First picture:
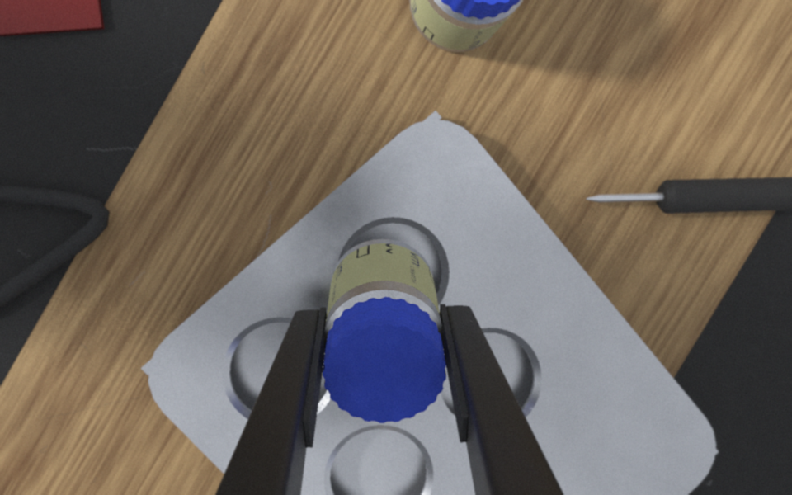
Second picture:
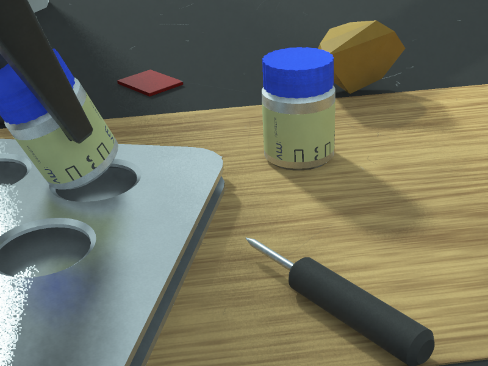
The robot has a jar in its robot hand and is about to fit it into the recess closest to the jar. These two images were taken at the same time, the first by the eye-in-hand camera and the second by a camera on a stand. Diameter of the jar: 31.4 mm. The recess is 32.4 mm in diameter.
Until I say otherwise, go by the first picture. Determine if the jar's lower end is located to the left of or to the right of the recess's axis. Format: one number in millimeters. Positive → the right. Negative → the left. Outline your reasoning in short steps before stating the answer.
Leading end at [382, 281], recess at [393, 273]
Gap along the axis ≈ 5.2 mm
Pushed straight in, it lands at [381, 279]
Its miss has a component of 12.2 px to the left
Scale that way ≈ 3.11 px/mm
Offset = 12.2 / 3.11 = 3.9 mm
Final answer: -3.9

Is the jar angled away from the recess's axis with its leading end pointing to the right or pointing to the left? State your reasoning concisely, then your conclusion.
Leading end at [382, 281]
30 mm back along its center line: [383, 337]
If it were straight, that would be at [390, 297]
The difference has a component of 5.9 px to the left
At about 3.8 px/mm, that's 5.9 / 3.8 = 1.6 mm
Its tail end leans asin(1.6 / 30) = 3° that way, so its leading end points to the right
Final answer: Right

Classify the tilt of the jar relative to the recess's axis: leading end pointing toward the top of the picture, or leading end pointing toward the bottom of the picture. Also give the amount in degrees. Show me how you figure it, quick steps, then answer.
Leading end at [382, 281]
30 mm back along its center line: [383, 337]
If it were straight, that would be at [390, 297]
The difference has a component of 41.4 px toward the bottom of the picture
At about 3.76 px/mm, that's 41.4 / 3.76 = 11.0 mm
Its tail end leans asin(11.0 / 30) = 22° that way, so its leading end points toward the top of the picture
Final answer: Up, 22 deg
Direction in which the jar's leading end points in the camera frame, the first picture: [-0.03, -0.45, 0.89]
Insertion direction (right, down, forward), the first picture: [-0.09, -0.09, 0.99]
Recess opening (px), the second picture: [95, 178]
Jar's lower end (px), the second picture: [85, 165]
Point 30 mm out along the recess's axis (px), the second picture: [83, 108]
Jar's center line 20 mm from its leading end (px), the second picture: [58, 126]
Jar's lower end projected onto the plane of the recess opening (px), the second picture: [87, 176]
